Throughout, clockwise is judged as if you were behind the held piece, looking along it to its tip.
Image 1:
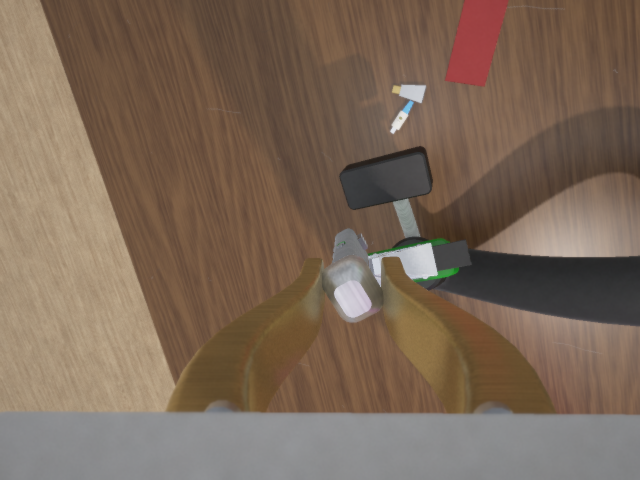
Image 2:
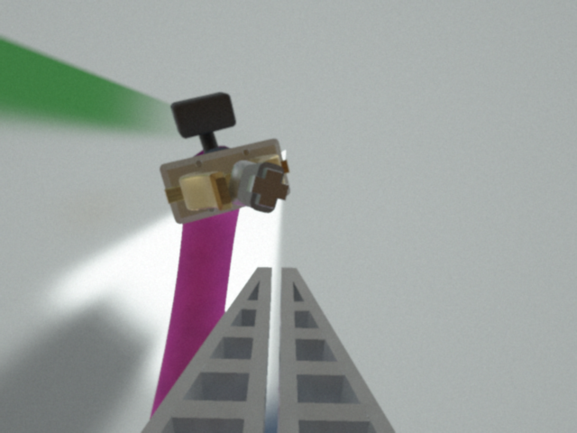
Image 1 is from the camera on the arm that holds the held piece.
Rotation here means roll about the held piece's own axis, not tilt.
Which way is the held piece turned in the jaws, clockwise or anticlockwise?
Anticlockwise

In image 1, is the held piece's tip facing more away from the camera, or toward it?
Away
